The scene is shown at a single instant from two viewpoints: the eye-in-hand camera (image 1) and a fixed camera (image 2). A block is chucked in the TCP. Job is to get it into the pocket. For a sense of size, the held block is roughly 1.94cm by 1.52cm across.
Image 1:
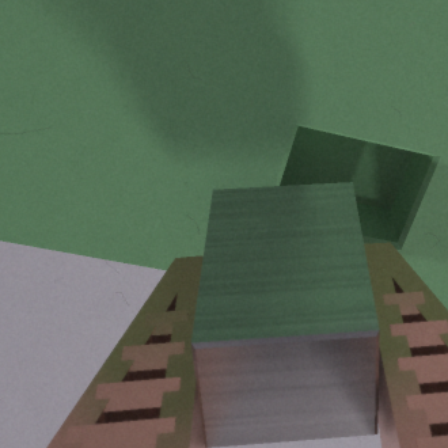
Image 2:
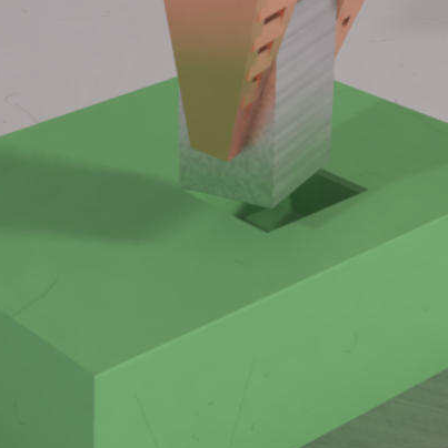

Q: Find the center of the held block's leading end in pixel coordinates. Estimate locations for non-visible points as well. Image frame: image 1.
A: (285, 229)
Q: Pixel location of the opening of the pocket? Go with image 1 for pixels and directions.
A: (350, 190)
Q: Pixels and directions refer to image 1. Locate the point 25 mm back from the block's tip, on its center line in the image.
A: (288, 359)
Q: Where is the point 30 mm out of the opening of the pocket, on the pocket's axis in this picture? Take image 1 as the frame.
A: (371, 340)
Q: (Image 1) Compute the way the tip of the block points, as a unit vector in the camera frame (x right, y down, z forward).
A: [-0.08, -0.41, 0.91]
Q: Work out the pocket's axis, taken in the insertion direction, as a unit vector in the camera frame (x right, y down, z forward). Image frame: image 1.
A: [-0.07, -0.46, 0.89]
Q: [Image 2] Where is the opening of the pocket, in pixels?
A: (274, 189)
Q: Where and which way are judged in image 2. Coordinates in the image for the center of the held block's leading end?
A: (255, 175)
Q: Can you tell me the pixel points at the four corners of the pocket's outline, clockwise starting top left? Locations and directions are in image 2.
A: (188, 190), (281, 153), (362, 189), (267, 229)
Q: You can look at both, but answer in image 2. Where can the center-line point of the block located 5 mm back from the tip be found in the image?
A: (256, 145)
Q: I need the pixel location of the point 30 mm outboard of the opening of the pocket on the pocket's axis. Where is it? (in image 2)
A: (287, 13)
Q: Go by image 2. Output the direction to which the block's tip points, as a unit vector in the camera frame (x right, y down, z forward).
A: [0.08, 0.91, 0.40]
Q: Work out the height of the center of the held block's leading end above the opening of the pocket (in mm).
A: 7.1 mm
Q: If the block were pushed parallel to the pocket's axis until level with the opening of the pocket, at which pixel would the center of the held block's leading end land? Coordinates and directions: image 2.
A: (252, 216)
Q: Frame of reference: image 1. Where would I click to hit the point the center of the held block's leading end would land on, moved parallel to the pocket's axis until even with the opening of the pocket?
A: (285, 199)
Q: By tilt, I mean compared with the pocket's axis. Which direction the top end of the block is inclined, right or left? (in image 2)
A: It is inclined to the left.
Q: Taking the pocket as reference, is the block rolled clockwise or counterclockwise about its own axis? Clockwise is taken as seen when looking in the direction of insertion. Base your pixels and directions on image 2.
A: counterclockwise
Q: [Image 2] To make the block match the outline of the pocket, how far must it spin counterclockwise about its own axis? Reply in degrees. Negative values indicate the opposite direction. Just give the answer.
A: -17
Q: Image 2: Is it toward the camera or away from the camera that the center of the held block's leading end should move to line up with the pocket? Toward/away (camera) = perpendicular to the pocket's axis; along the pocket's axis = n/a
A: away
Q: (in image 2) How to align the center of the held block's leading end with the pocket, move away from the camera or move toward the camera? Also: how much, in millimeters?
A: away, 9.6 mm
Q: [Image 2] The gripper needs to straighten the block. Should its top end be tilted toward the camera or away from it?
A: toward
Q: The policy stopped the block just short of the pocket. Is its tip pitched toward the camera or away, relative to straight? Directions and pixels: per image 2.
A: Its tip is pitched toward the camera.
